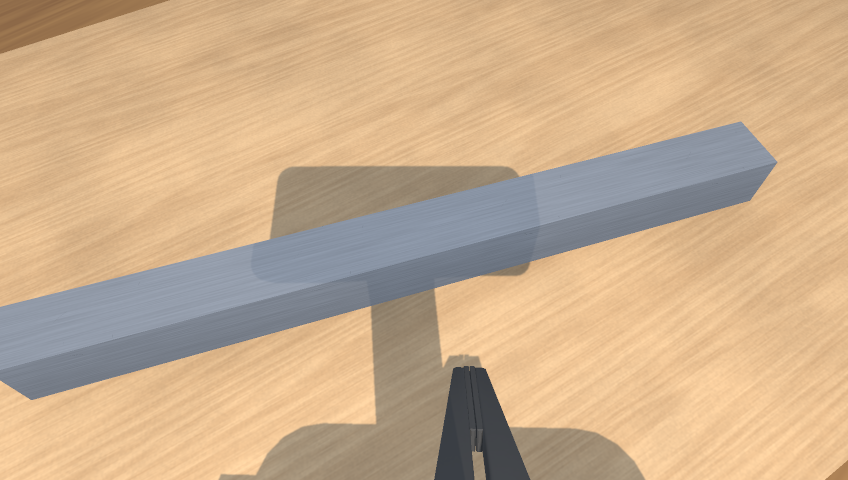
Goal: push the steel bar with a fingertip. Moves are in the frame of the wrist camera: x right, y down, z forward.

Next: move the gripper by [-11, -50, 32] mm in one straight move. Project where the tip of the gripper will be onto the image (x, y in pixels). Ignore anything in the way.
[420, 174]

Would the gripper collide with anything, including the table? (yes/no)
yes
